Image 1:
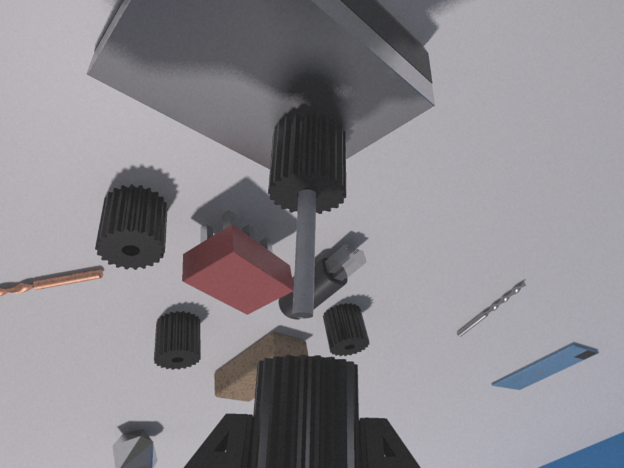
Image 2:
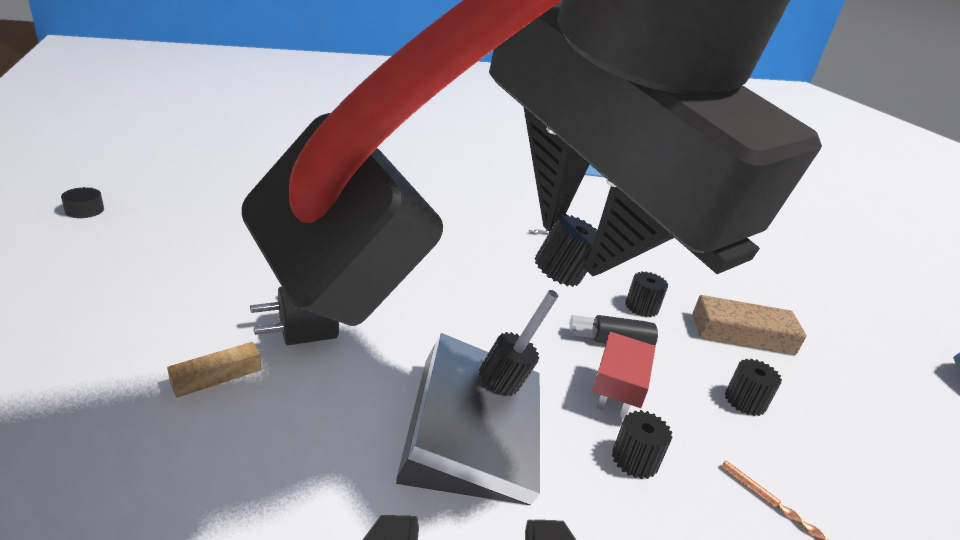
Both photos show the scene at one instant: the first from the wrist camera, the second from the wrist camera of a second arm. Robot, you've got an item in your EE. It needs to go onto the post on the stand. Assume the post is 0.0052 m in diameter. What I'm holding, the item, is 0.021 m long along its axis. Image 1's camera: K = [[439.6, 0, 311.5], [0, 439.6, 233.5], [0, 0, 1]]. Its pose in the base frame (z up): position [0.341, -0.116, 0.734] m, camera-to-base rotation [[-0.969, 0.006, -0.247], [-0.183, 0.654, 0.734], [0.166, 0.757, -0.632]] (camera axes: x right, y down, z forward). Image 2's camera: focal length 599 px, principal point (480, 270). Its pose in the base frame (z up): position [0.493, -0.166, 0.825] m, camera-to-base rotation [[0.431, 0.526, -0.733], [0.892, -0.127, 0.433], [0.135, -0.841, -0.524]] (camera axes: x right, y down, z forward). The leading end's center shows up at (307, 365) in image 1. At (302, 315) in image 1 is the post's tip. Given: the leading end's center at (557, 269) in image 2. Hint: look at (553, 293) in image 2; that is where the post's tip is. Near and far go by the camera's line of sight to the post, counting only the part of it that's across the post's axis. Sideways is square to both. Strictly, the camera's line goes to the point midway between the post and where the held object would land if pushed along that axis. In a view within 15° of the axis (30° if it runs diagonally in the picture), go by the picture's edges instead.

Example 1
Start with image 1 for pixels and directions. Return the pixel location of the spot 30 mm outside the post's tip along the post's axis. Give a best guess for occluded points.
(297, 449)

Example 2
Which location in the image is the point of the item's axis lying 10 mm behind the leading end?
(306, 413)

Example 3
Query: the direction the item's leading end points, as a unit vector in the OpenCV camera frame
[0.03, -0.89, 0.46]

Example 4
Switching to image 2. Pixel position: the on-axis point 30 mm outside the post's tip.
(587, 241)

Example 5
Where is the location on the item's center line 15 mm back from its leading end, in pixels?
(574, 242)

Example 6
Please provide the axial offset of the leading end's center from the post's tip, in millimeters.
13.2

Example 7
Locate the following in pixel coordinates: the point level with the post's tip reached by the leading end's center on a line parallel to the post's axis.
(543, 292)

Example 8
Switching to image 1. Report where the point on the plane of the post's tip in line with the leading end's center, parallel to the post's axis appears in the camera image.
(309, 308)

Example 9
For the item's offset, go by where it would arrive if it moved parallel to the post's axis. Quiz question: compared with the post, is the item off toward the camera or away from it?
Toward it
